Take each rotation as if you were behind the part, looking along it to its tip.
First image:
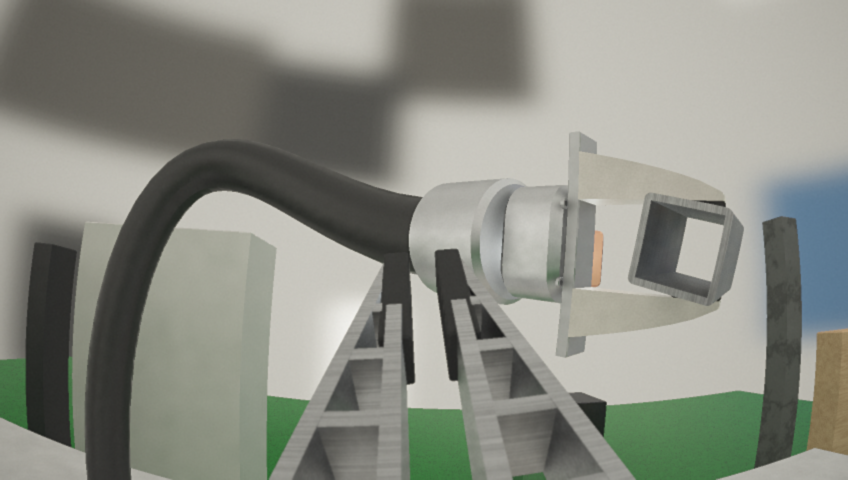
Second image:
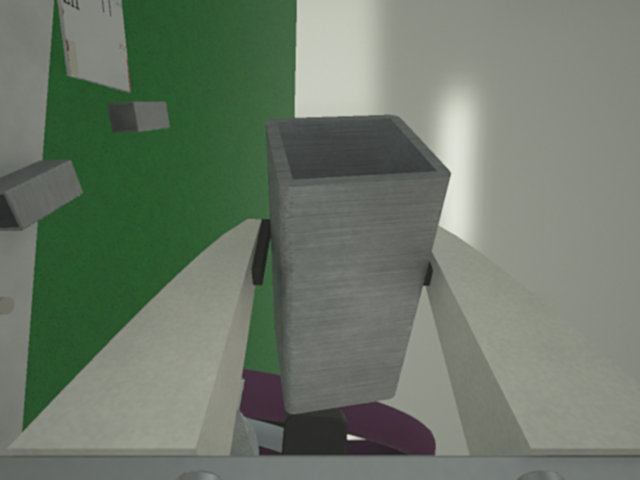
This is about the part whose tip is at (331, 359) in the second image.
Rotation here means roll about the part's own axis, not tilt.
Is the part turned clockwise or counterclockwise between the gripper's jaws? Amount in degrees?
10° counterclockwise
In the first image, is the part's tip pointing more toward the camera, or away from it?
toward
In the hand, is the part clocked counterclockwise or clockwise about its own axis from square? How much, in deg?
10° counterclockwise
